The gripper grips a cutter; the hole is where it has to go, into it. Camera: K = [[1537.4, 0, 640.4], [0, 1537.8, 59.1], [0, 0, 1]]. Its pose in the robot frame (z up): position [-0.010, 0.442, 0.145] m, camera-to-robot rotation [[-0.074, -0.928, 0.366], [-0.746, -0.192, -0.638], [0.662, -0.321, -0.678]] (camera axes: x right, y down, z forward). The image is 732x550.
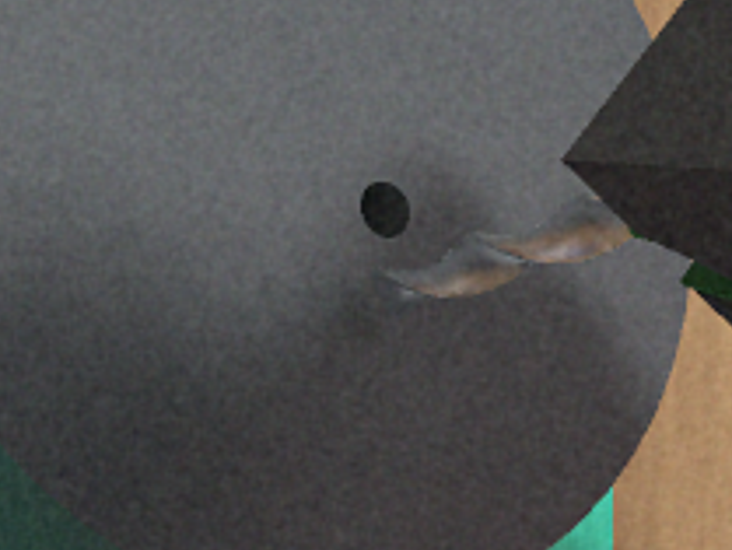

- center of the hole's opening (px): (385, 209)
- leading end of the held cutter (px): (388, 292)
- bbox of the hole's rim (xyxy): [360, 181, 409, 237]
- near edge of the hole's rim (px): (363, 218)
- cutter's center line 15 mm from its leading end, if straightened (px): (493, 251)
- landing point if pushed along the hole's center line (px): (371, 299)

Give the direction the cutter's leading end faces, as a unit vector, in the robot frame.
[0.00, 0.09, -1.00]

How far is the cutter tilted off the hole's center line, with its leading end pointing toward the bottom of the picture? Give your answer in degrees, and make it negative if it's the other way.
-2

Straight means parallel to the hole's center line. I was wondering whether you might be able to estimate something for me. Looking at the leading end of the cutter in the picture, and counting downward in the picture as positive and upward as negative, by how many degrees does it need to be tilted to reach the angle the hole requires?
+2°

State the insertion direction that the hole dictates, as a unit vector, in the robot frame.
[0.00, 0.00, -1.00]

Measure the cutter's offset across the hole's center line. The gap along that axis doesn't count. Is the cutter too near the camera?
Yes

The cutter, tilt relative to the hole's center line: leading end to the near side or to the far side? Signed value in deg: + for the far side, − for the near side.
-5

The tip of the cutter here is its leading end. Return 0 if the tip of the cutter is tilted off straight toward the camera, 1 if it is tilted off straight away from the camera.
0
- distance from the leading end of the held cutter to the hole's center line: 8.5 mm
